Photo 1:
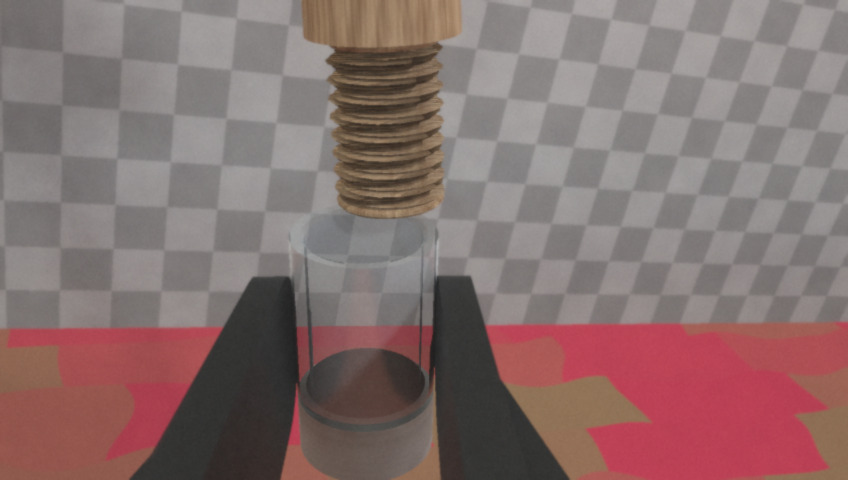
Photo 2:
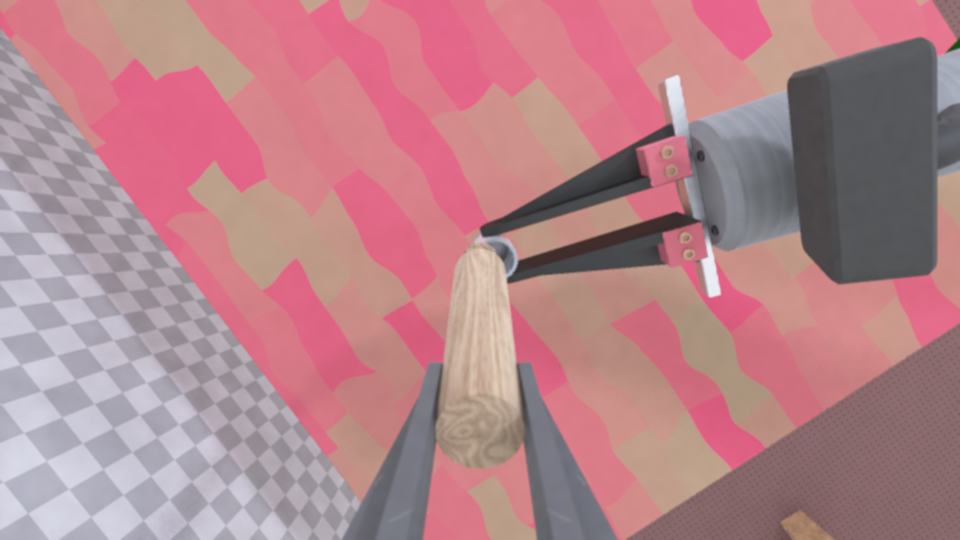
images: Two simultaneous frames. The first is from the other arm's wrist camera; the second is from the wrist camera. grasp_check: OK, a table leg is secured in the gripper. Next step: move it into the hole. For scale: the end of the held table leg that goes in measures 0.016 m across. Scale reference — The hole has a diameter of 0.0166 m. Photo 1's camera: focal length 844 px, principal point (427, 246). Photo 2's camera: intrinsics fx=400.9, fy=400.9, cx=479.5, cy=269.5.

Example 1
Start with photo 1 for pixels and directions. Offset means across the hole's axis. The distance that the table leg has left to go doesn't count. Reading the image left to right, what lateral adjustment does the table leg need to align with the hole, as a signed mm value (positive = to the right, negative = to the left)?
-4 mm

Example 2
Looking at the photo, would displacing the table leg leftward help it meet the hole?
Yes

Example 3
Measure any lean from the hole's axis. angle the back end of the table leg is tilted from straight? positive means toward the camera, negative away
-3°

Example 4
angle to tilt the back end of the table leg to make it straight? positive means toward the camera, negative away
+3°

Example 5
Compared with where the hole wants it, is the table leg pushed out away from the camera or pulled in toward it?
Pushed out

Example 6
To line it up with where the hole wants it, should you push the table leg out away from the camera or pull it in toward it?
Pull in

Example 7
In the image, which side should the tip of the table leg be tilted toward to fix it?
Left
